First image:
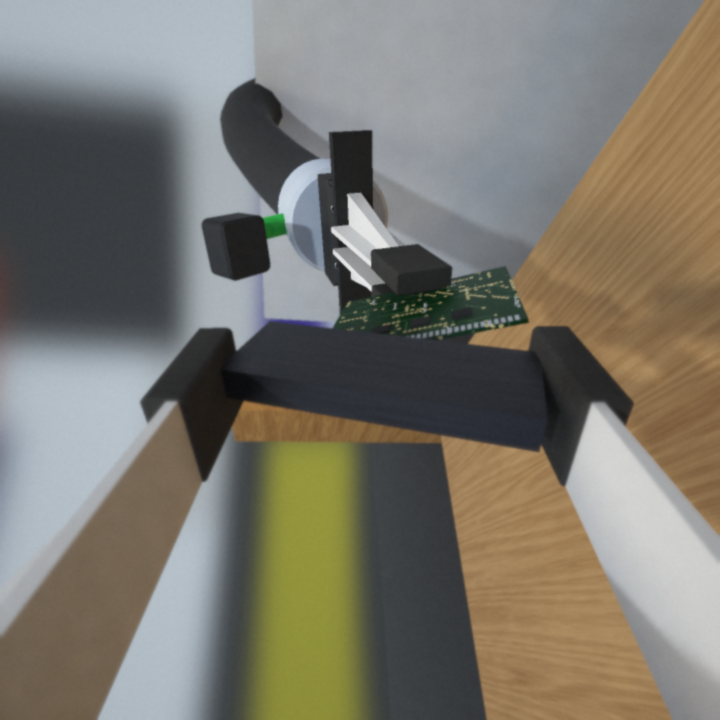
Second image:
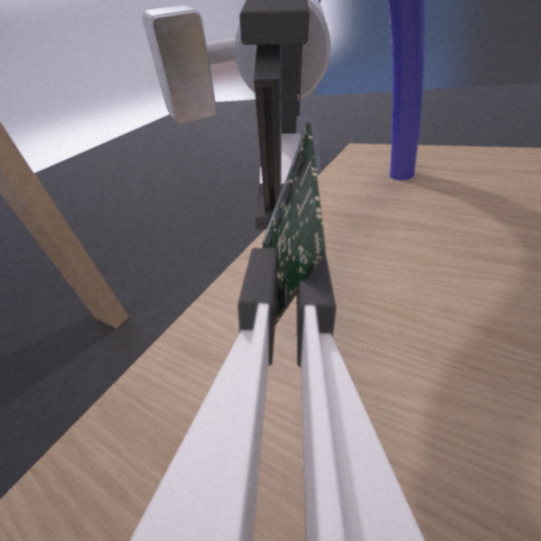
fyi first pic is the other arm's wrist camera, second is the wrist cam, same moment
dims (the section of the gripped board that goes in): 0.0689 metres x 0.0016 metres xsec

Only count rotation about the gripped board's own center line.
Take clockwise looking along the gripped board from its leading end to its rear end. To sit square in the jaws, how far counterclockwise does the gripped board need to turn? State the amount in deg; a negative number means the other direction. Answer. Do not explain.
-16
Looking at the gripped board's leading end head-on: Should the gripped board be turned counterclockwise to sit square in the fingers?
no
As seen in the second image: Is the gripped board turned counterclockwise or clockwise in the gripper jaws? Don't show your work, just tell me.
clockwise
